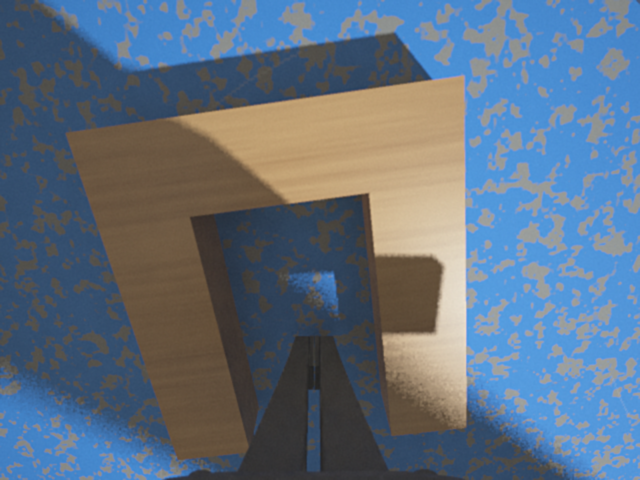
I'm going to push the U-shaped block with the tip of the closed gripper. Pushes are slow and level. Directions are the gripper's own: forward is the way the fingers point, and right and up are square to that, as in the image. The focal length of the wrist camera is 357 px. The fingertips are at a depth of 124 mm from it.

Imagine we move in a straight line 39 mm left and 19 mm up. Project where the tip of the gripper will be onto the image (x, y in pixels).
(195, 296)

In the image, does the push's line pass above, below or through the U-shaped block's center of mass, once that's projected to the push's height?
Below it

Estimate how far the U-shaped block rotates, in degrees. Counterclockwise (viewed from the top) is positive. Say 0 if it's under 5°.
-16

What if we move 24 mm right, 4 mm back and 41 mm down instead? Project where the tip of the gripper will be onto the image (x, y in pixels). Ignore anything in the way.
(378, 446)

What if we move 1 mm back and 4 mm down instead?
(314, 358)
